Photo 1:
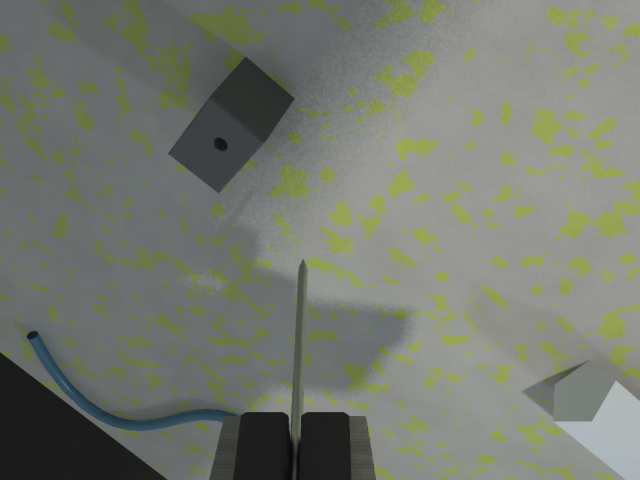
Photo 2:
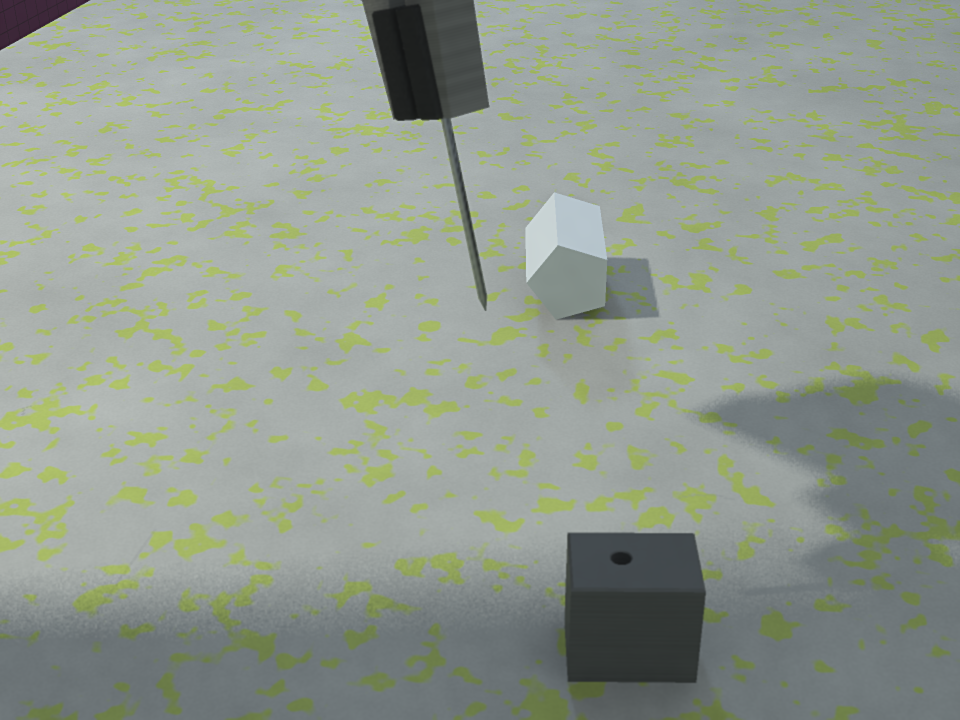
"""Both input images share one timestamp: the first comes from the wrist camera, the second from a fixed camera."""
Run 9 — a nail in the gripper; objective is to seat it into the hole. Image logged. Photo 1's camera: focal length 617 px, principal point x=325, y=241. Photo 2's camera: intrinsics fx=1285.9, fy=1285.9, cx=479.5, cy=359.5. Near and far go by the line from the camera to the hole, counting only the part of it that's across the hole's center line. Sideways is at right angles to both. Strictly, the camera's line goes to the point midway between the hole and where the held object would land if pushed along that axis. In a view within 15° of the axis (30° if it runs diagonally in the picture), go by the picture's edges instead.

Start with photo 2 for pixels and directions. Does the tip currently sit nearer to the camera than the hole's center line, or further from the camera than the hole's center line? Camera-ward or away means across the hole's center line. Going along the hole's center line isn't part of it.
further

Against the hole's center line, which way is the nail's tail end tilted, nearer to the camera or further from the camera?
further

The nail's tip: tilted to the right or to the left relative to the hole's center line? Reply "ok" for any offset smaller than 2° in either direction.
right
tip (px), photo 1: x=303, y=259
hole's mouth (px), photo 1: x=220, y=144
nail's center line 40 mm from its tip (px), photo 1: x=296, y=431
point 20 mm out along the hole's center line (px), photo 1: x=187, y=186
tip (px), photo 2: x=485, y=310
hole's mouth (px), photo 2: x=621, y=557
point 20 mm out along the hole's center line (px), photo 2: x=626, y=477
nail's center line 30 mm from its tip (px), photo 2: x=455, y=166
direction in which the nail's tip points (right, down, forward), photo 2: [0.20, 0.93, 0.30]
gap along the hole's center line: 42.0 mm
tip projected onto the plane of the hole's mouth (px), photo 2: x=486, y=478
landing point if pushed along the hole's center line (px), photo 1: x=355, y=150

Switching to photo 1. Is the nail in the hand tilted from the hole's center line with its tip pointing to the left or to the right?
left

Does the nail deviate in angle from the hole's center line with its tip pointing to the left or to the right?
left
